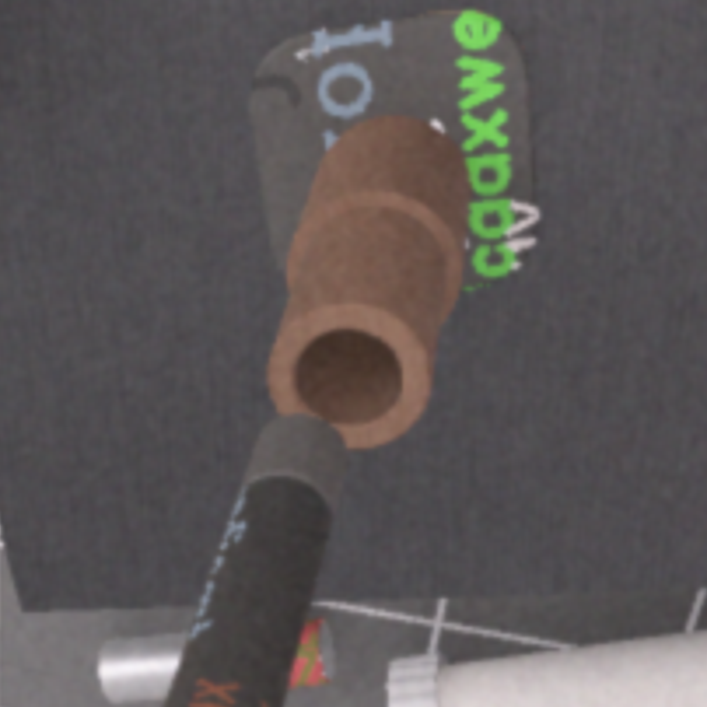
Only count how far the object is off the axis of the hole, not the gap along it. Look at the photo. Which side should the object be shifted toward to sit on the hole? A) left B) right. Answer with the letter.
B
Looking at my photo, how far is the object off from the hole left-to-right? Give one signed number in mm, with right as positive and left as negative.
-3.0 mm
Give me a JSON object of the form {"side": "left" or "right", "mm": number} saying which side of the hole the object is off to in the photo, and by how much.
{"side": "left", "mm": 3.0}
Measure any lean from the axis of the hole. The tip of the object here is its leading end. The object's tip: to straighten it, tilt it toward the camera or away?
Away, by 2°.
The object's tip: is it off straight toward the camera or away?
Toward, by 2°.
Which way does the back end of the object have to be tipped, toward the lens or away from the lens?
Toward the lens
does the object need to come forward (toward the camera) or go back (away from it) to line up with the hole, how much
back, 7.2 mm
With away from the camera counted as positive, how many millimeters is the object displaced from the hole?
-7.2 mm
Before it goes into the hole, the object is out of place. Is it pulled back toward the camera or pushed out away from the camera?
Pulled back
